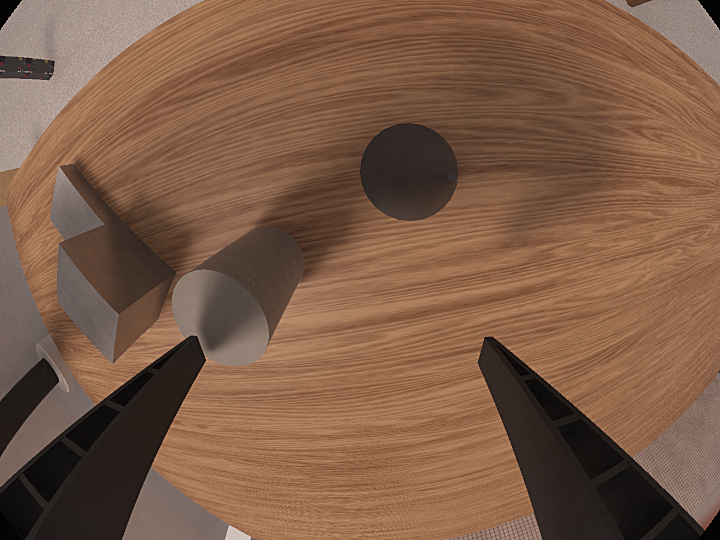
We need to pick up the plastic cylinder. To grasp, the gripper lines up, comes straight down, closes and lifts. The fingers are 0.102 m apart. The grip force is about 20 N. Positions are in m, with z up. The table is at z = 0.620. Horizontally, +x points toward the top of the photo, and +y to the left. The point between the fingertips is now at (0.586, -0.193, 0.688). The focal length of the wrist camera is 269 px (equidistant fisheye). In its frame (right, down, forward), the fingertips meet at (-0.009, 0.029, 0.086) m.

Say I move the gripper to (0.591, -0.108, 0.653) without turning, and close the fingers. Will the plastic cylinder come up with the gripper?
No

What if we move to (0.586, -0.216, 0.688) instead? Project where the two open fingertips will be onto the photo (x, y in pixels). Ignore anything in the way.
(254, 354) and (531, 344)

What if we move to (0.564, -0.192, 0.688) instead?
(216, 389) and (464, 394)

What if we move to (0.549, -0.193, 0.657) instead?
(248, 369) and (443, 371)

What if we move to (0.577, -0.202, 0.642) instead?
(262, 312) and (460, 309)

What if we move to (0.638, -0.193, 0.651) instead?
(220, 195) and (465, 188)

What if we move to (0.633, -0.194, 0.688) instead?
(172, 226) and (510, 217)

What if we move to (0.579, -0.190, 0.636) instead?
(245, 301) and (435, 300)

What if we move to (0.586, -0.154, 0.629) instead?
(196, 283) and (367, 282)
